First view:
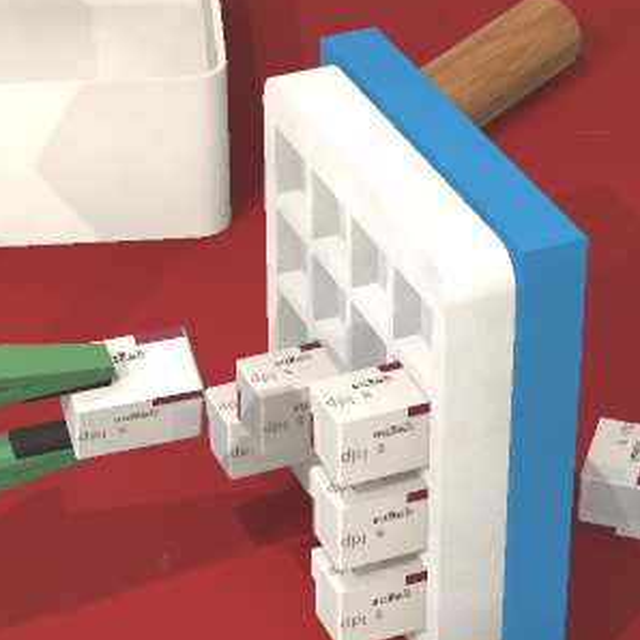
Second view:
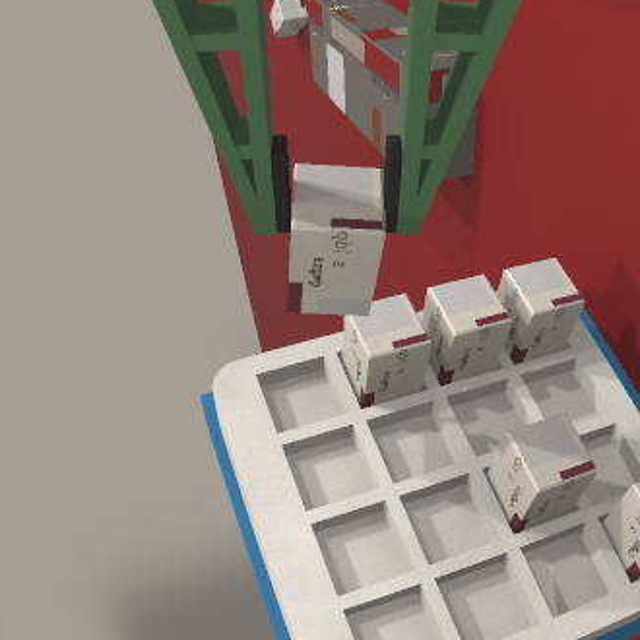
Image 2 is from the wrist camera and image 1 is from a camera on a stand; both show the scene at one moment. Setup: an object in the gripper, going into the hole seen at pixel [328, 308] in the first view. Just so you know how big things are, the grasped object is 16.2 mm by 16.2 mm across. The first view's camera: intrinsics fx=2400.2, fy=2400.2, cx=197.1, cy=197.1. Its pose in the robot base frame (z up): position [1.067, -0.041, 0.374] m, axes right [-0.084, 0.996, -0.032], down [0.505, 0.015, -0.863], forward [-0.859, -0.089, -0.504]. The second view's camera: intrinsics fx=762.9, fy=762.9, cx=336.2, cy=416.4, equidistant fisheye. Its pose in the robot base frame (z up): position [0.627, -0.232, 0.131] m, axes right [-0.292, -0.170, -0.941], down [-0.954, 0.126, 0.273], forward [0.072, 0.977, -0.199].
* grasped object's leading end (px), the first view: (192, 380)
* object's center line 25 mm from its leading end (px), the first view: (73, 403)
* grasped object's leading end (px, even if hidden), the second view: (328, 282)
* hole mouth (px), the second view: (449, 517)
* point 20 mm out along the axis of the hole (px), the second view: (464, 480)
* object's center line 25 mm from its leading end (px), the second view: (338, 200)
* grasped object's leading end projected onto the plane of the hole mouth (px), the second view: (324, 404)
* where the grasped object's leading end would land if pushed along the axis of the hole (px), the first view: (401, 331)
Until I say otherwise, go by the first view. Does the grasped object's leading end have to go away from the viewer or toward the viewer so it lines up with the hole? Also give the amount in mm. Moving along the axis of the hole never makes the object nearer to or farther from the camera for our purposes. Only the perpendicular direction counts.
away, 42 mm
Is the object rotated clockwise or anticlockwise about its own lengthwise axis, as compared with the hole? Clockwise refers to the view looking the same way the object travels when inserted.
clockwise
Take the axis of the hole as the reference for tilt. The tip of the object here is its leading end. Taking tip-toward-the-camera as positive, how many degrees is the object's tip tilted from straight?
5.1 degrees
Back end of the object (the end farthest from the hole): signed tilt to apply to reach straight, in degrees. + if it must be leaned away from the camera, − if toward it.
-5.1°
